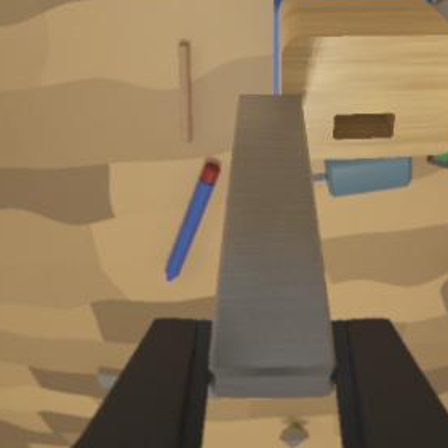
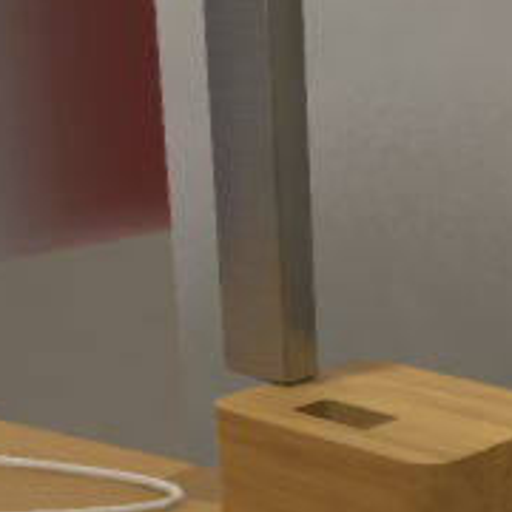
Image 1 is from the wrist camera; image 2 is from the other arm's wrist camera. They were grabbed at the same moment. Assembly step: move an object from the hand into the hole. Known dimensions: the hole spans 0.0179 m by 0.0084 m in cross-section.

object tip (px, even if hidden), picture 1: [270, 105]
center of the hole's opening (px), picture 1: [364, 126]
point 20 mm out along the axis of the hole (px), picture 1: [376, 163]
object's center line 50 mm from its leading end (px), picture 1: [270, 217]
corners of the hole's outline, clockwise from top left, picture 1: [333, 114], [395, 112], [392, 138], [332, 139]
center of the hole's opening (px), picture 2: [344, 413]
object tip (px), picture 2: [271, 375]
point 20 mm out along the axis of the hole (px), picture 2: [339, 294]
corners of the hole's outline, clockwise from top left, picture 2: [288, 409], [327, 398], [401, 417], [364, 430]
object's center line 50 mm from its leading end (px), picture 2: [257, 95]
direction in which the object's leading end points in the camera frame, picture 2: [-0.01, 0.97, 0.25]
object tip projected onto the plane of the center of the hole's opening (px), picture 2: [271, 376]
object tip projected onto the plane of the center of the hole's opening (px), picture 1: [270, 105]
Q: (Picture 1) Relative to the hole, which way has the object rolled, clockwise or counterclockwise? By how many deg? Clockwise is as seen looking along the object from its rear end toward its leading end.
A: 0°
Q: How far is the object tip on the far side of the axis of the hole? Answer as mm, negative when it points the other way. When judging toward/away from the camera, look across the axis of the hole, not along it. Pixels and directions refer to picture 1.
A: -11.9
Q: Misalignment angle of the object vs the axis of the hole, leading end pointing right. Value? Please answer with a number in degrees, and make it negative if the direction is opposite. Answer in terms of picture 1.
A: 0
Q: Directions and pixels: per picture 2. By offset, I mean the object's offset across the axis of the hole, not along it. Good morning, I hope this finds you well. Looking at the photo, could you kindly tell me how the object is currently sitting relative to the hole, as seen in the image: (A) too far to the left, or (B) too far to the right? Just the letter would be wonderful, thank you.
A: A
